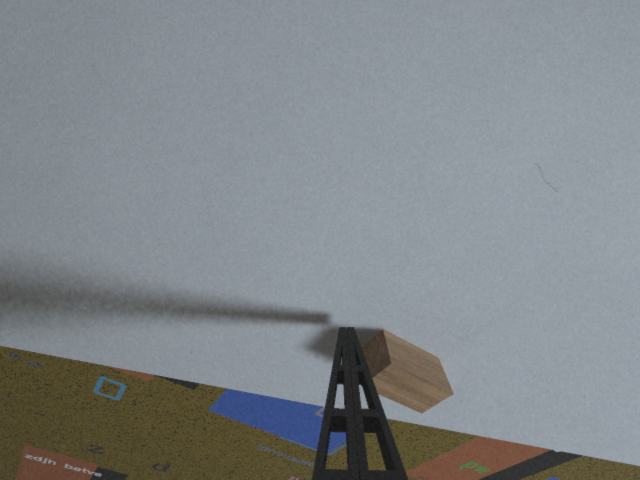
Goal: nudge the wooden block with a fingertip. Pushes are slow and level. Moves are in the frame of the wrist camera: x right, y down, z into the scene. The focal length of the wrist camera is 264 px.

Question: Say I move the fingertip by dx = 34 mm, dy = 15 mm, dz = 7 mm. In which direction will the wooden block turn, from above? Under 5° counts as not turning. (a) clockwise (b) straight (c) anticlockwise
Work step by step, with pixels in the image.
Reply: The push goes from (346, 332) to (404, 353).
In the image, it goes mostly right.
The center of mass is at (402, 371). Projected to the push's height, it's at (401, 367).
The push's line passes above the center of mass.
Pushing right, above the center of mass, turns it clockwise.
Answer: a
